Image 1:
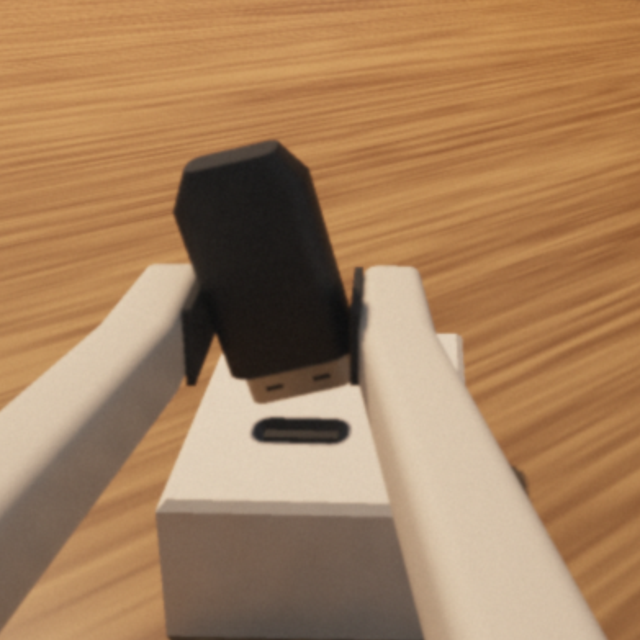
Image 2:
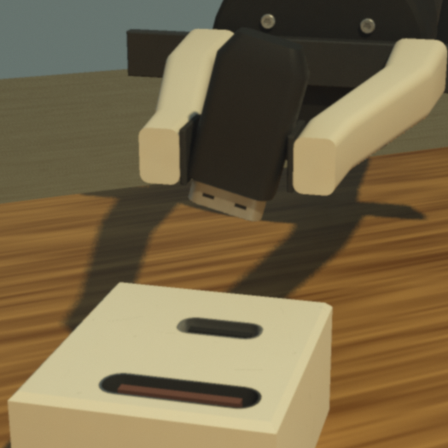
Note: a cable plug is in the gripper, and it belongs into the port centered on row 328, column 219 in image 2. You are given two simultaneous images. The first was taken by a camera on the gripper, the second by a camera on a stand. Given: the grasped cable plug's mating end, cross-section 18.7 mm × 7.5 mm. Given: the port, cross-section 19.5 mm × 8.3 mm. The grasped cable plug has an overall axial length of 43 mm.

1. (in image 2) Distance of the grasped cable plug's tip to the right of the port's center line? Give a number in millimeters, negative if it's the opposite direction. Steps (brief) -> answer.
Lower end at (225, 207), port at (219, 328)
Gap along the axis ≈ 23.4 mm
Pushed straight in, it lands at (225, 295)
Its miss has a component of 5.6 px to the right
Scale that way ≈ 4.11 px/mm
Offset = 5.6 / 4.11 = 1.4 mm
Answer: 1.4
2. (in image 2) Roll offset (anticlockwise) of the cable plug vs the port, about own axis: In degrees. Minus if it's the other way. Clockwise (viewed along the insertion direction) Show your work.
Across its lower end, its midline runs from (189, 195) to (261, 219)
Matched to the port, that would run from (189, 195) to (260, 219)
So it's rolled about 2° anticlockwise
Answer: 2
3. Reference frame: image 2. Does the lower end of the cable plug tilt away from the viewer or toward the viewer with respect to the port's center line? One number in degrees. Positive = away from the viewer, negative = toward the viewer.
3
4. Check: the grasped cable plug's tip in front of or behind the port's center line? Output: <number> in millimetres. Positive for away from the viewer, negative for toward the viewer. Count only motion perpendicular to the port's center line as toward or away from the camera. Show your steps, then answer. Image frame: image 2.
Image 2: lower end at (225, 207), port at (219, 328)
Image 1: lower end at (305, 384), port at (301, 430)
Let g be the gap along the axis, d the offset away from image 2's camera, and s the offset to the right in image 2
s ≈ 1.4 mm
In image 2 it looks 29.4 mm out along the axis: 0.91 g + 0.42 d = 29.4
In image 1 it looks 7.7 mm out along the axis: 0.81 g - 0.58 d - 0.07 s = 7.7
Solving: g = 23.4 mm, d = 19.3 mm
Answer: 19.3
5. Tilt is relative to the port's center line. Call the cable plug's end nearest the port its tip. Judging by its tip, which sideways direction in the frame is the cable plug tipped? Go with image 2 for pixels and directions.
Left
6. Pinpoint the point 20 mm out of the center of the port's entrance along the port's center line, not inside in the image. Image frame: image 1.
(299, 344)
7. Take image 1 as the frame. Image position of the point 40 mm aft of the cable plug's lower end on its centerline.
(237, 174)
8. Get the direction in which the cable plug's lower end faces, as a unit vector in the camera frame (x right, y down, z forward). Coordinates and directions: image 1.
[0.22, 0.92, 0.33]
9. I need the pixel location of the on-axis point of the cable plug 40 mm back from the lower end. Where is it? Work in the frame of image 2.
(266, 52)
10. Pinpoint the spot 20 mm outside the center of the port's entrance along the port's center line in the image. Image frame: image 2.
(219, 248)
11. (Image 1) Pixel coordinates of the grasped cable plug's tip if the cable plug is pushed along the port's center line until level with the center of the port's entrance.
(307, 494)
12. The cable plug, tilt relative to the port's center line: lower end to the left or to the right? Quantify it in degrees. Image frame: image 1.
right, 14°
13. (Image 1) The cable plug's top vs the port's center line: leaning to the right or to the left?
left
